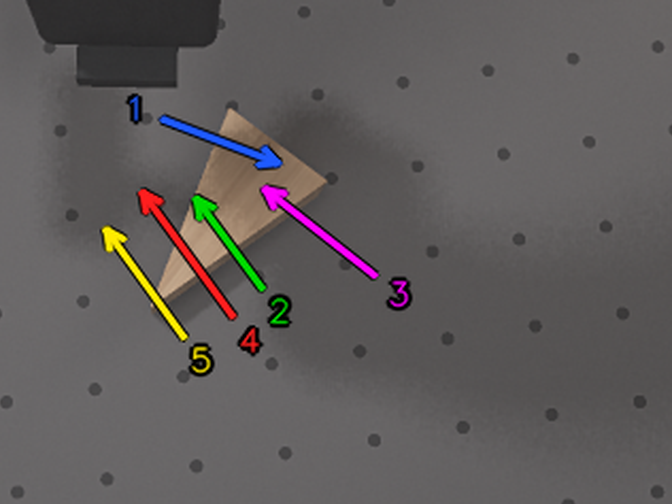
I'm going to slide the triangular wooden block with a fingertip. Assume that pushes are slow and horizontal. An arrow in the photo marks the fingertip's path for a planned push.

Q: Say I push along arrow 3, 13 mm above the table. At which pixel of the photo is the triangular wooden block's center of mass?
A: (234, 205)

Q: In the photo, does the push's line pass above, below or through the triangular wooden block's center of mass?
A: Above it

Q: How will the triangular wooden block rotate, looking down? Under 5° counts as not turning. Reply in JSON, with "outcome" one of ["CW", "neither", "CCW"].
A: {"outcome": "CCW"}
